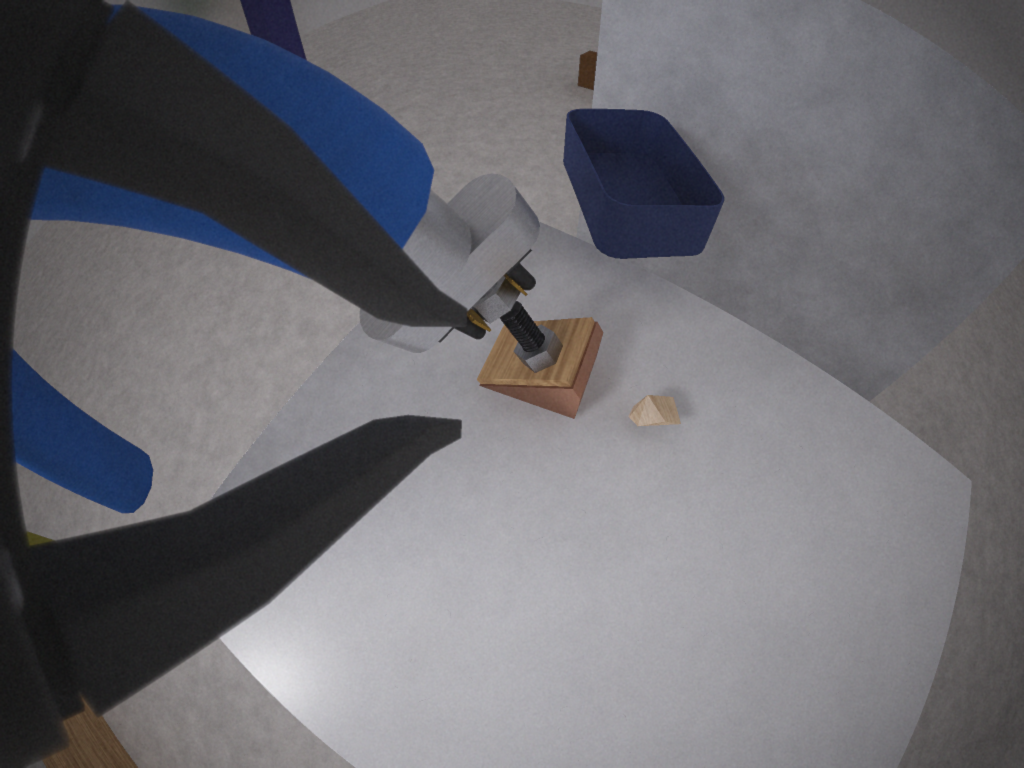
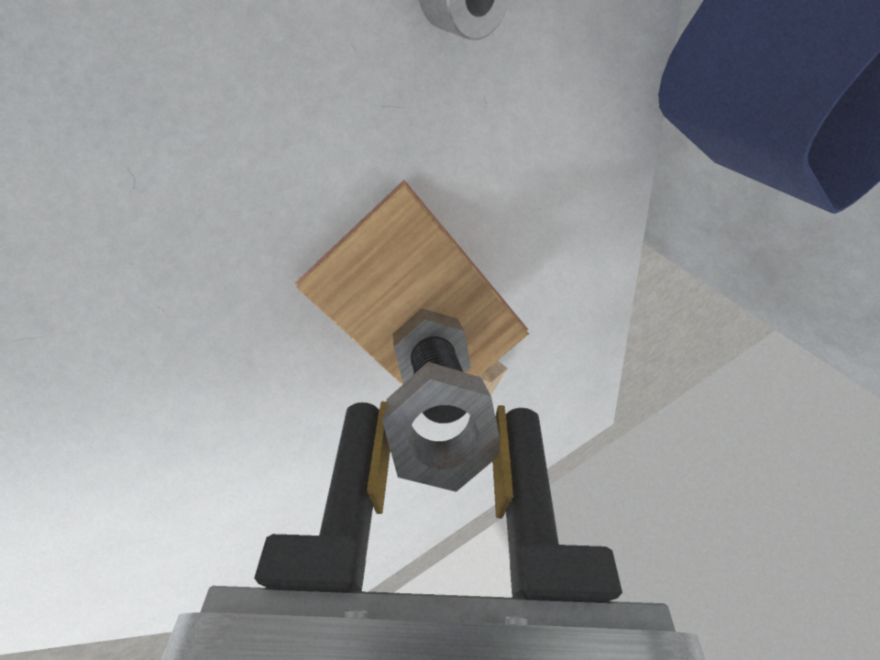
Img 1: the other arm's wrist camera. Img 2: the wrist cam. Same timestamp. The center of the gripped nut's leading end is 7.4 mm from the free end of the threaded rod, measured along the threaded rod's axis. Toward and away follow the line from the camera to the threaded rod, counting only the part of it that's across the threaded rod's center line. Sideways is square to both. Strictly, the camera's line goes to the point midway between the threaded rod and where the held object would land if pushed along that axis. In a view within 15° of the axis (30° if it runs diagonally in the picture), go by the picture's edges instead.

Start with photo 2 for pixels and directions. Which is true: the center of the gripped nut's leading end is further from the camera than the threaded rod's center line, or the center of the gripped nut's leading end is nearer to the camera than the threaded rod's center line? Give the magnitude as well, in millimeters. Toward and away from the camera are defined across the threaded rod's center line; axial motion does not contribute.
Nearer, 1 mm

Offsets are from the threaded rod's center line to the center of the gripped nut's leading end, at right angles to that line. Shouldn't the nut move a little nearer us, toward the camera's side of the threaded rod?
No

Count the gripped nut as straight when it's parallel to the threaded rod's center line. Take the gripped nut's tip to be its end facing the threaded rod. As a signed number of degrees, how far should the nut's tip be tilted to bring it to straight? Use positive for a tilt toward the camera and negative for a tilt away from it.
+9°

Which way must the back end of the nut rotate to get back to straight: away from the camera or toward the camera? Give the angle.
Away from the camera, 9°
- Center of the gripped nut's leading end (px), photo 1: (500, 305)
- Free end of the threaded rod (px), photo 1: (509, 309)
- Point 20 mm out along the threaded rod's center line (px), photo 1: (495, 291)
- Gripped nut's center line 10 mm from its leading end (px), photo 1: (492, 296)
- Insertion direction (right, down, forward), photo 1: [0.50, 0.57, 0.65]
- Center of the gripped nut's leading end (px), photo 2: (439, 413)
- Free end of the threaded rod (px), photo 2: (446, 401)
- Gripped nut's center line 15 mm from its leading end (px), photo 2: (443, 434)
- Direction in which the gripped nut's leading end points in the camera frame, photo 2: [-0.07, -0.21, 0.98]
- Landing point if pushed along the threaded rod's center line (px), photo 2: (436, 401)
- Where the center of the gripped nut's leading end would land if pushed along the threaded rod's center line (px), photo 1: (505, 312)

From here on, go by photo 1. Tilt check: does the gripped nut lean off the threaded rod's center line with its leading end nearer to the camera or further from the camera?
Nearer

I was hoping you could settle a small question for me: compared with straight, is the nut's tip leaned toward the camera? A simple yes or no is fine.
Yes
